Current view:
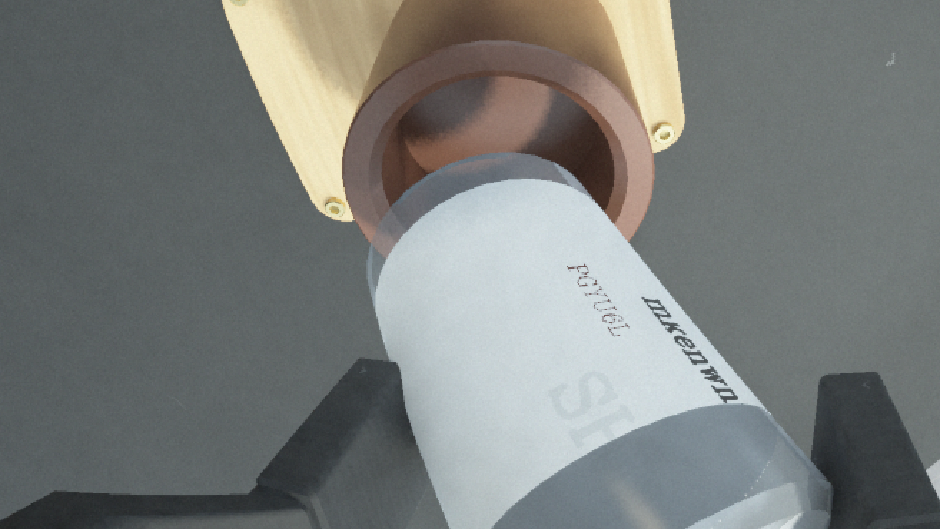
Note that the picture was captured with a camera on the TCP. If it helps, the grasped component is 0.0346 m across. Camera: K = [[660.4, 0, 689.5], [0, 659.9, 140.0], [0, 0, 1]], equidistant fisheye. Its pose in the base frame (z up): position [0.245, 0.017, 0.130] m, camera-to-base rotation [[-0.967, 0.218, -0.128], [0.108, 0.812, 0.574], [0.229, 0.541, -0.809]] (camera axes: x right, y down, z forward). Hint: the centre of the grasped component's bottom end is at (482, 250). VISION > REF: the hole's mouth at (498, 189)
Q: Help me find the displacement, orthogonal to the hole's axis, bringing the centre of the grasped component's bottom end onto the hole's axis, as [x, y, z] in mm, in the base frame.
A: [-2.5, -0.5, 0.0]

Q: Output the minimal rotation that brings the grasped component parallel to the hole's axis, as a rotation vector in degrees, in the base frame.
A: [2, 18, 0]

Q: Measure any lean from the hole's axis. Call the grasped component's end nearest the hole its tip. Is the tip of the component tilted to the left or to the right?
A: The tip is tilted to the left.

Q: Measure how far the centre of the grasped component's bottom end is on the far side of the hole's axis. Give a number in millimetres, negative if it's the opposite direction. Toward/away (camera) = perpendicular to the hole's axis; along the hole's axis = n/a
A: 1

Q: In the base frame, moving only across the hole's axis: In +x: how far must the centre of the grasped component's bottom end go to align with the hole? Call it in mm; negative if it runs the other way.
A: -3
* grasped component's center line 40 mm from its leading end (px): (607, 474)
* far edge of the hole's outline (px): (496, 275)
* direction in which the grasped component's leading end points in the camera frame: [-0.53, -0.48, 0.70]
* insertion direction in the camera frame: [-0.23, -0.54, 0.81]
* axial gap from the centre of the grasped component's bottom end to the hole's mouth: 13 mm
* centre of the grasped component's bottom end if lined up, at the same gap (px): (498, 244)
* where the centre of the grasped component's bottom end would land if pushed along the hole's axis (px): (483, 195)
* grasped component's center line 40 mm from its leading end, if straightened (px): (488, 507)
